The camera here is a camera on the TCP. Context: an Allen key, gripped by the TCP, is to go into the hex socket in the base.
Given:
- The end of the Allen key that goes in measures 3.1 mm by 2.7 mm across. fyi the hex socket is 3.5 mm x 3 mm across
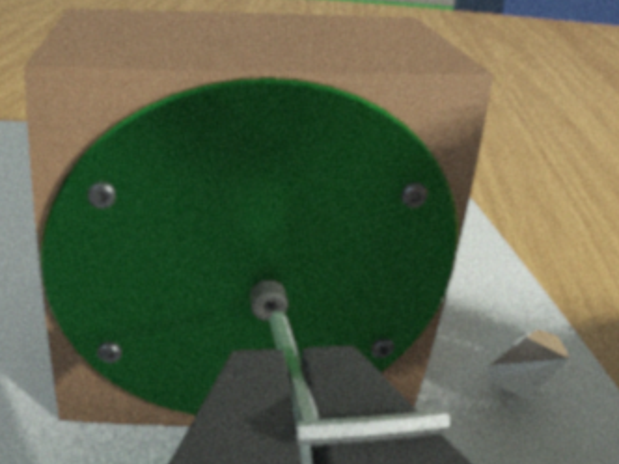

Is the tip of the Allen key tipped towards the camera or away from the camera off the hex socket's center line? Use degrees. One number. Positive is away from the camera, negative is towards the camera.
22.5
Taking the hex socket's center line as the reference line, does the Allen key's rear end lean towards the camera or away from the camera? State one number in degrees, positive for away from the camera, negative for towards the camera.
-22.5
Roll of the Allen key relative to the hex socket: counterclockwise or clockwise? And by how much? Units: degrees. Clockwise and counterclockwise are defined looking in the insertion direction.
Can't tell exactly from this view: probably between 9.0 degrees clockwise and 30.0 degrees counterclockwise. I'd look again from closer, or from another side.
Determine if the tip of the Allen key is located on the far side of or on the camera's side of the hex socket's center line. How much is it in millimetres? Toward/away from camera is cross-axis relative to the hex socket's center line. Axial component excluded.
2.8 mm to the camera's side
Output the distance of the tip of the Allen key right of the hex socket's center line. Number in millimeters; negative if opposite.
1.1
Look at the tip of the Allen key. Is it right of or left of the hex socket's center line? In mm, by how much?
1.1 mm right
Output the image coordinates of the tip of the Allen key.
(277, 318)
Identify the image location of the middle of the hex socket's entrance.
(269, 308)
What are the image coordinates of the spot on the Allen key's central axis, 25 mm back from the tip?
(290, 363)
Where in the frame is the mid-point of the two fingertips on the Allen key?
(291, 359)
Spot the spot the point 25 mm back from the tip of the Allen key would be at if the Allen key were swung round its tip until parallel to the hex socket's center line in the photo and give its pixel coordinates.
(295, 411)
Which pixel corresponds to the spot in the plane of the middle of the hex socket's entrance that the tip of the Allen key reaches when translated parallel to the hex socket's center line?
(273, 296)
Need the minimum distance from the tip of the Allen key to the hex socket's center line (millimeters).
3.0
